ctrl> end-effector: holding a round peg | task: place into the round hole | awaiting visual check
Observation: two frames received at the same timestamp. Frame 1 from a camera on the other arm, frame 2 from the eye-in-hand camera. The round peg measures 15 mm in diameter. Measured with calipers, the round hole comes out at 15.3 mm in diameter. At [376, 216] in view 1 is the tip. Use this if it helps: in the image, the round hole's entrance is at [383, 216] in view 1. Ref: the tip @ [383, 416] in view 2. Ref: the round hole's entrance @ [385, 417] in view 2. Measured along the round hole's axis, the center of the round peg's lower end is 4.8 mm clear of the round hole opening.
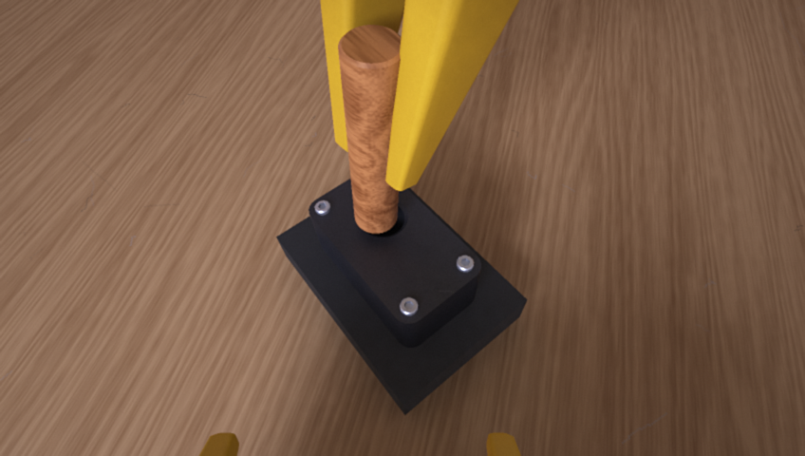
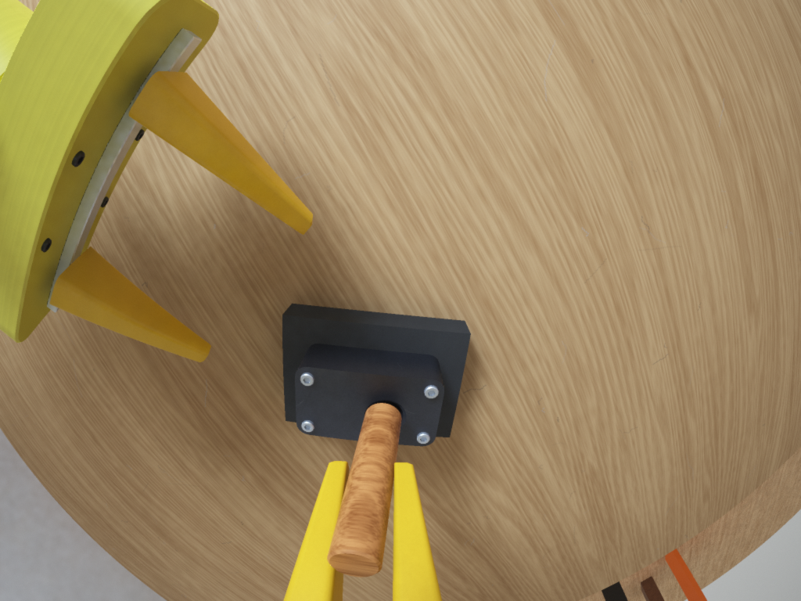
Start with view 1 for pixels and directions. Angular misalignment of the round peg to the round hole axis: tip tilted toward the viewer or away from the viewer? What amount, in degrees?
Away, 3 degrees
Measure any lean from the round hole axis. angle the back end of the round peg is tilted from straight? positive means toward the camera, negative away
+3°
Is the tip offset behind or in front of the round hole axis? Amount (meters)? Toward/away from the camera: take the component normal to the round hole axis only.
In front, 0.003 m
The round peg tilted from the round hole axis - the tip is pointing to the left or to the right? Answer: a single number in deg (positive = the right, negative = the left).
-4
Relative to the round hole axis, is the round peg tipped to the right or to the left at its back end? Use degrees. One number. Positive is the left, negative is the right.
-4
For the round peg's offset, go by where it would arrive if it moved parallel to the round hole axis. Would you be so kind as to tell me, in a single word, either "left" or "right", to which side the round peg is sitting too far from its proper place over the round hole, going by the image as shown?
left
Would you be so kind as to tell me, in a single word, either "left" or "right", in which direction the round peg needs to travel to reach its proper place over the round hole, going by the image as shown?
right
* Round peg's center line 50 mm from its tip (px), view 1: [373, 111]
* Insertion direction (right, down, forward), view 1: [0.05, 0.56, 0.83]
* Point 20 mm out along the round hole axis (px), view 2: [383, 447]
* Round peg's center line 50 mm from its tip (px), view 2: [364, 511]
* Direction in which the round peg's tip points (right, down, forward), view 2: [0.08, -0.33, 0.94]
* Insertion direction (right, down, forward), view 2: [0.00, -0.30, 0.95]
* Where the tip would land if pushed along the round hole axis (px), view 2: [383, 410]
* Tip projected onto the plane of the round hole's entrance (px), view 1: [377, 223]
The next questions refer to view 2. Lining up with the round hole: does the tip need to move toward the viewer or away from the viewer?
Away
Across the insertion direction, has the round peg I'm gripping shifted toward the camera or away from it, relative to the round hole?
It has shifted toward the camera.
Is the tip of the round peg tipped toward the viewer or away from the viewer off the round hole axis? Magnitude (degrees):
Toward, 2 degrees
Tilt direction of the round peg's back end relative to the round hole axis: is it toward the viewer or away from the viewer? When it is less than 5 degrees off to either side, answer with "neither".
neither
